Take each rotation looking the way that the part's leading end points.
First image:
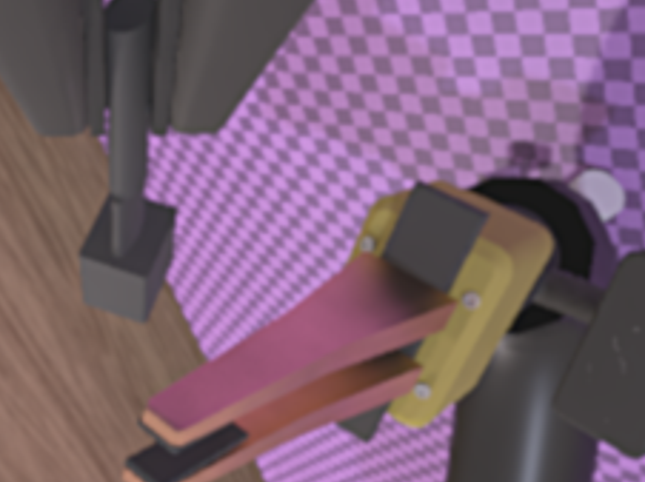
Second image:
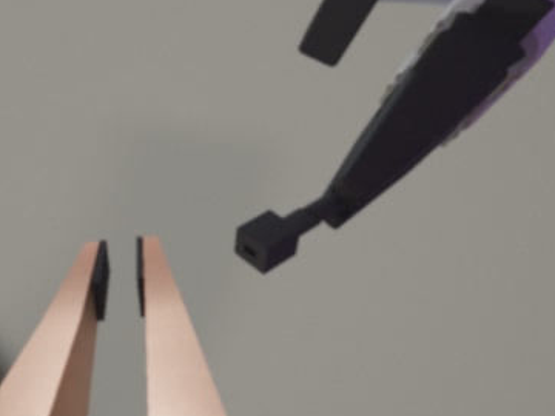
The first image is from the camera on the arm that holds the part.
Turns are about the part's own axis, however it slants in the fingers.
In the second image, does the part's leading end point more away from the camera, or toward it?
Toward
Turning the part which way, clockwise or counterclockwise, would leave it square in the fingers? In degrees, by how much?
22.2 deg counterclockwise
